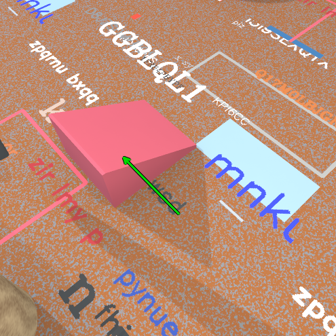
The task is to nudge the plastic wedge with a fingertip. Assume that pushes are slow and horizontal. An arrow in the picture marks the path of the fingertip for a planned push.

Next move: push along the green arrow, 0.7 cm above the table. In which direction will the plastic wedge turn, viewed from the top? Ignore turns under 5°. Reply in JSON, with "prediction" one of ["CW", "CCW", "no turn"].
{"prediction": "no turn"}
